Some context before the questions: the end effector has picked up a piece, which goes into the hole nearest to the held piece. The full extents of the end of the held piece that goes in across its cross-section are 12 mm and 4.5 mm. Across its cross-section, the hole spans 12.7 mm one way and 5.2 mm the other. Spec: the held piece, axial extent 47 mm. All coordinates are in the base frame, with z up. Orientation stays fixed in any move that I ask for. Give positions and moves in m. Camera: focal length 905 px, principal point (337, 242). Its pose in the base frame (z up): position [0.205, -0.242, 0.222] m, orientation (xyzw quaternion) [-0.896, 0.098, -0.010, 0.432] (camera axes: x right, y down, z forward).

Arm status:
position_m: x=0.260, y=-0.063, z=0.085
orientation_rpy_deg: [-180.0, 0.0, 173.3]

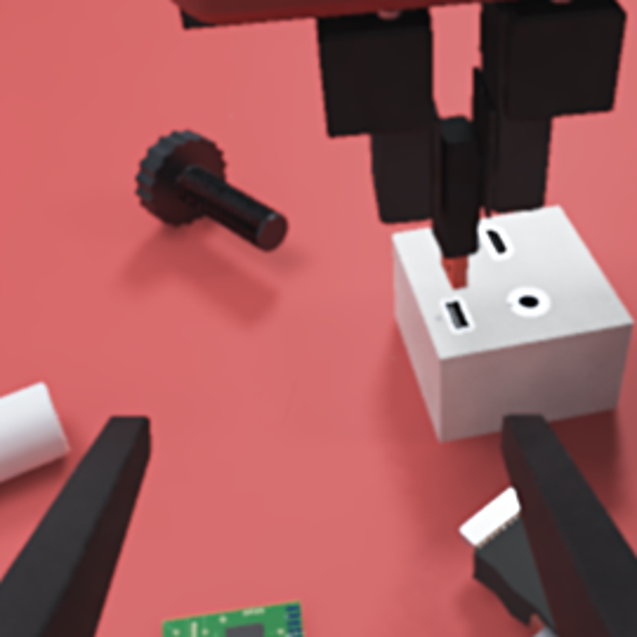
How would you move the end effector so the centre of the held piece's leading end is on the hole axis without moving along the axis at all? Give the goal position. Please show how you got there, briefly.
Now at x=0.260, y=-0.063, z=0.085
Move by x=0.003, y=0.006, z=0.000
x: 0.260 + 0.003 = 0.263
y: -0.063 + 0.006 = -0.057
z: 0.085 + 0.000 = 0.085
Final answer: x=0.263, y=-0.057, z=0.085

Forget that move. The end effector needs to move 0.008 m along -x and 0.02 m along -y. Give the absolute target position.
x=0.252, y=-0.083, z=0.085
